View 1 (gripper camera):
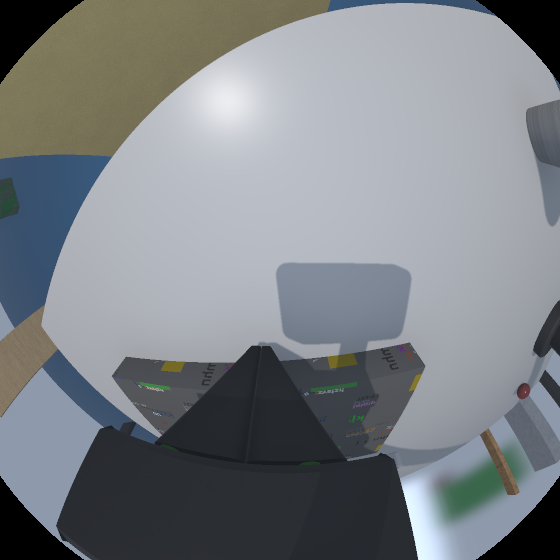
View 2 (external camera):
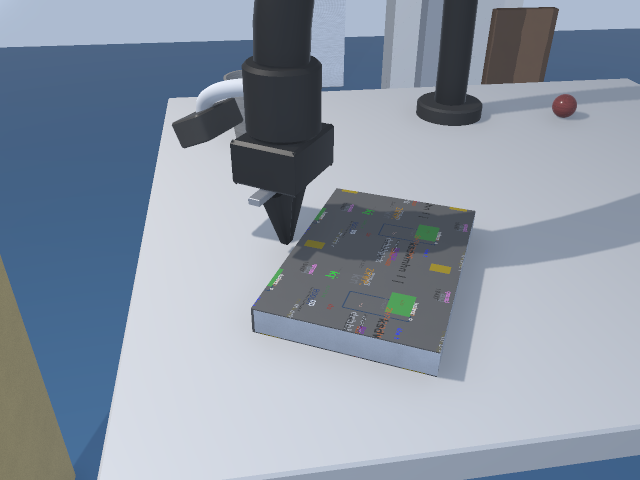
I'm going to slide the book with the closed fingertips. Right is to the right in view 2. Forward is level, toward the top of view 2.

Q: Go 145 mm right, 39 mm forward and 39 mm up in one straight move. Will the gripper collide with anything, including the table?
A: Yes.
